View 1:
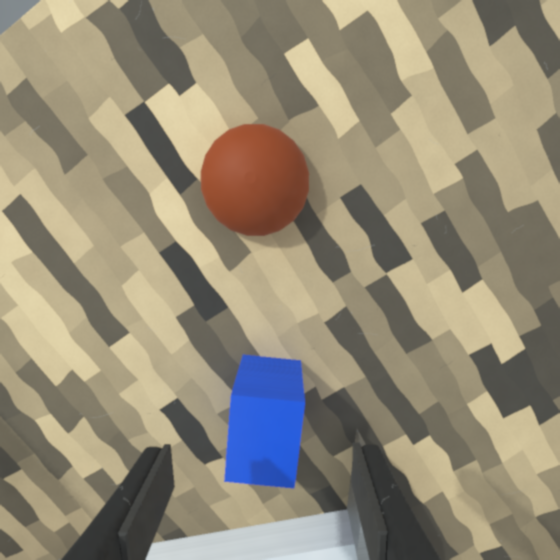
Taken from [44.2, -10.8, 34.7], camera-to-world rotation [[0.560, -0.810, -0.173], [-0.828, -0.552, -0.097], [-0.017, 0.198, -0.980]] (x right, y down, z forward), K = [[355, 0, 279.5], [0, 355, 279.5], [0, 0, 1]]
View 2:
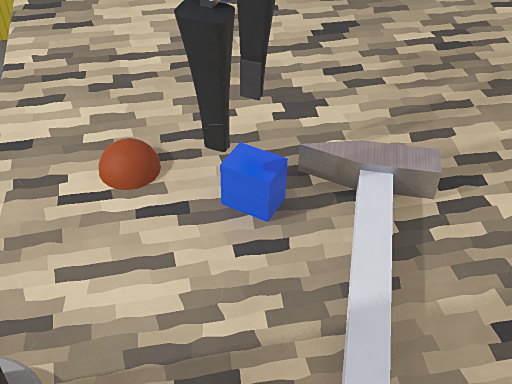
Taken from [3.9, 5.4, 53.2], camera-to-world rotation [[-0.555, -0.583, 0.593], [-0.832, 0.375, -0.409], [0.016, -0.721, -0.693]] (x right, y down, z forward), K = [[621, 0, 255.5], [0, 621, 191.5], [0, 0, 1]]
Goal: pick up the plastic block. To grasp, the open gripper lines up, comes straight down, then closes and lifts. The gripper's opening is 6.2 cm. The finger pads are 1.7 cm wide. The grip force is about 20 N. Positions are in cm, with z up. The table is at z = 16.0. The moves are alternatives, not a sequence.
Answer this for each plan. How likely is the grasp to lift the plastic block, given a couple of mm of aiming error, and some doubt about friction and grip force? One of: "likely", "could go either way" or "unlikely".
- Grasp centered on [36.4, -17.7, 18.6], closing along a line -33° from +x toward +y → unlikely
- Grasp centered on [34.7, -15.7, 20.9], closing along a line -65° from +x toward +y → unlikely
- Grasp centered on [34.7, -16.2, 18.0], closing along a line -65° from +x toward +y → likely
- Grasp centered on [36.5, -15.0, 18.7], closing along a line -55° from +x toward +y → likely
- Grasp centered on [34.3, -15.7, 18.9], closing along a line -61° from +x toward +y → likely
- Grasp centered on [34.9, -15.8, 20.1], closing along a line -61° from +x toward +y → likely
